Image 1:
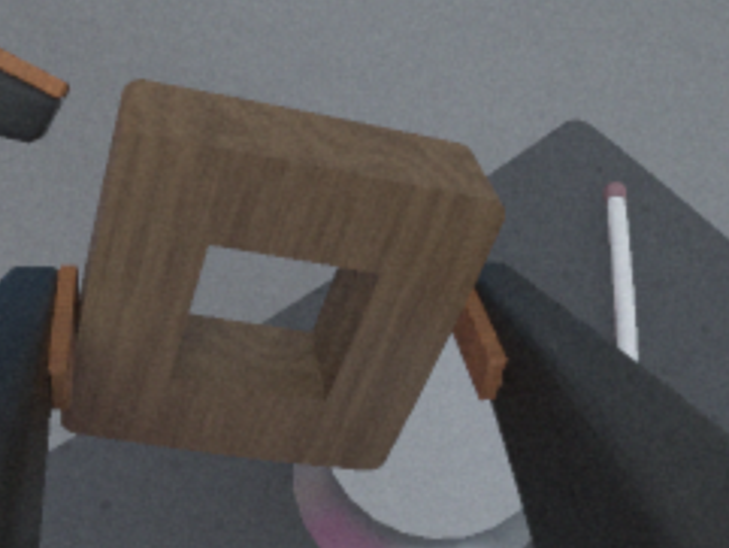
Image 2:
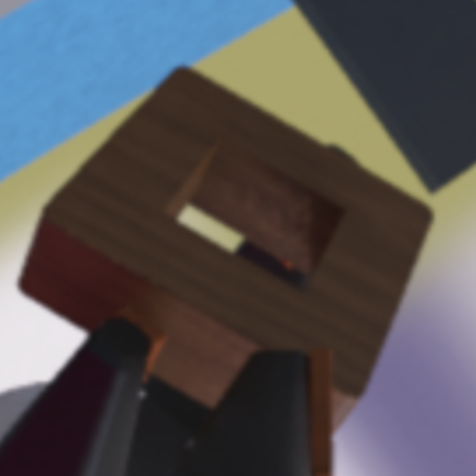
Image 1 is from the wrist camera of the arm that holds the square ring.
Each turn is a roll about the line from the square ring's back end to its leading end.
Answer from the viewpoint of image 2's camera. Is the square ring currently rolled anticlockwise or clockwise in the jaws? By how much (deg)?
12° anticlockwise
